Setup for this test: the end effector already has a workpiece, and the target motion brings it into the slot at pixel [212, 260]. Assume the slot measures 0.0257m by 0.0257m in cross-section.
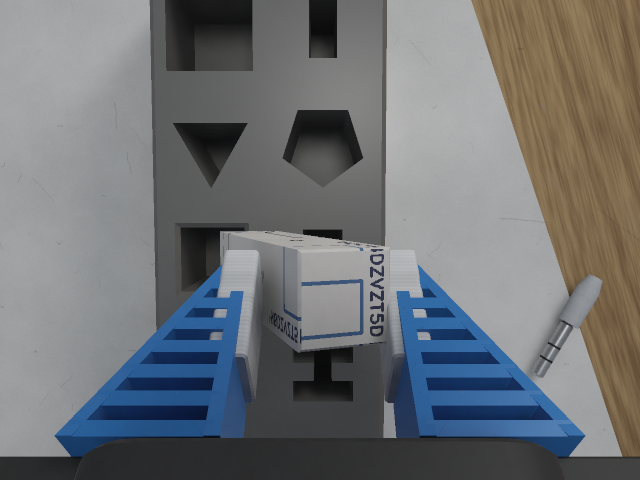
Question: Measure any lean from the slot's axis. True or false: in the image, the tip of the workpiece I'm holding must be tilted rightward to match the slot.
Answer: True
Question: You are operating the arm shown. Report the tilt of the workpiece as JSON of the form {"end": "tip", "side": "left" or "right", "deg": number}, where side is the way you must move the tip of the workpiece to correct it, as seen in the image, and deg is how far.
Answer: {"end": "tip", "side": "right", "deg": 21}
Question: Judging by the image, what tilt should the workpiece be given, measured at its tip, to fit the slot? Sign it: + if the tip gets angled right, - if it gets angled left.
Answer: 21°
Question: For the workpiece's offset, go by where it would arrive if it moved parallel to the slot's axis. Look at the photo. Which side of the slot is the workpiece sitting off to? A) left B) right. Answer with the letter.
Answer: B
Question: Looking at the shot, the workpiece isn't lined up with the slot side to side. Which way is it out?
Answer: Right
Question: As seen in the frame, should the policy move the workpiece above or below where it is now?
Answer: Below
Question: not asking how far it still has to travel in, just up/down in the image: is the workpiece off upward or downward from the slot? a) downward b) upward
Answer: b
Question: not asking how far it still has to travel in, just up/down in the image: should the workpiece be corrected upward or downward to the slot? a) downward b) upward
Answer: a
